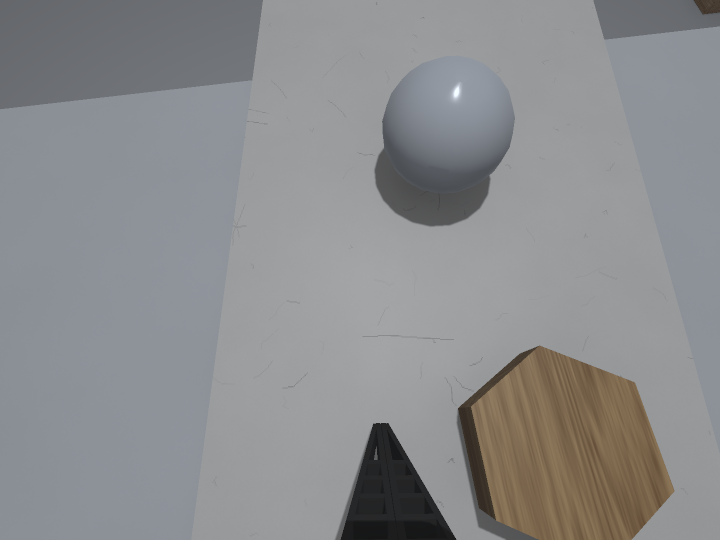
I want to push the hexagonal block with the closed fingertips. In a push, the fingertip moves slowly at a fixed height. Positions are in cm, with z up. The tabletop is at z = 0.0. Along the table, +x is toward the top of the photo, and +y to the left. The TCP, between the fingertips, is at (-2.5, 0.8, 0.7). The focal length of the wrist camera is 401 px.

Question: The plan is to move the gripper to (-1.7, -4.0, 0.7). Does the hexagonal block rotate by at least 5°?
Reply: Yes
